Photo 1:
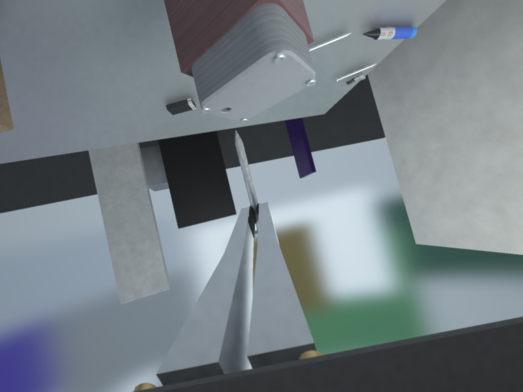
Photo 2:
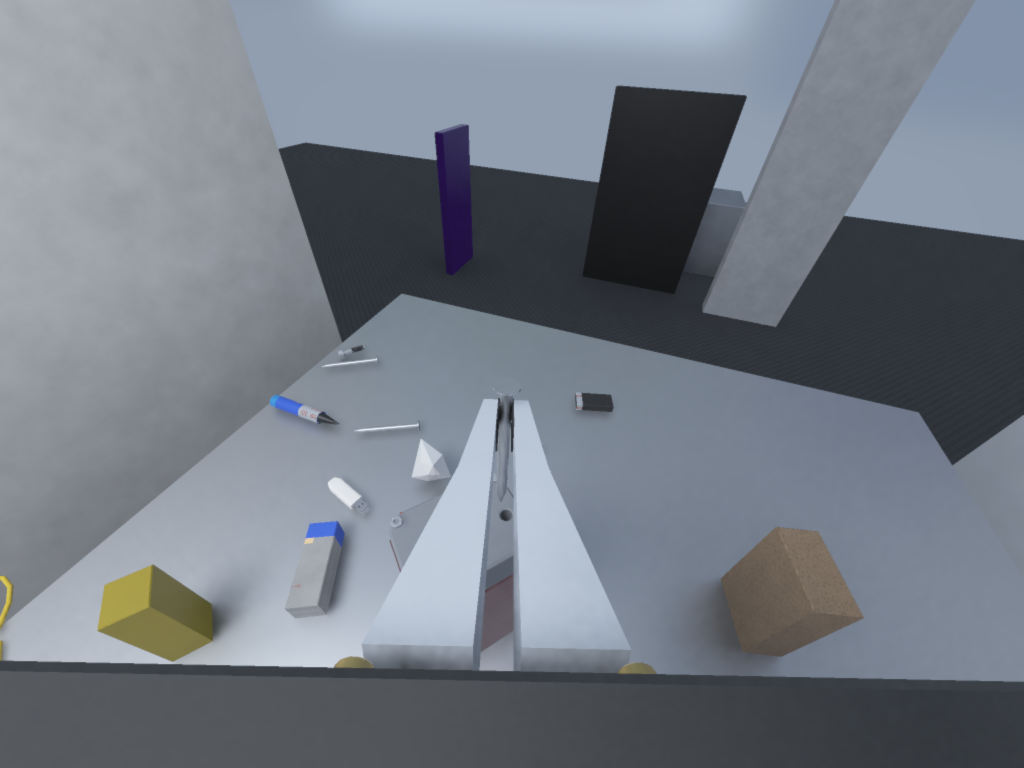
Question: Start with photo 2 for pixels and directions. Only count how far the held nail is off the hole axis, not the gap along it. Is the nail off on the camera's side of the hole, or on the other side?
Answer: the camera's side
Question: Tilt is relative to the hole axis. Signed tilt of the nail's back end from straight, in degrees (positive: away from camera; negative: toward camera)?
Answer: +9°
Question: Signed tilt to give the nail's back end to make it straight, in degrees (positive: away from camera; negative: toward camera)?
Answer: -9°
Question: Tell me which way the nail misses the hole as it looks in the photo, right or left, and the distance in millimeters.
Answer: Left, 3.2 millimeters
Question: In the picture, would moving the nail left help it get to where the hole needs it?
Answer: No
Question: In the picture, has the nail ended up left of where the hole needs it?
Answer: Yes
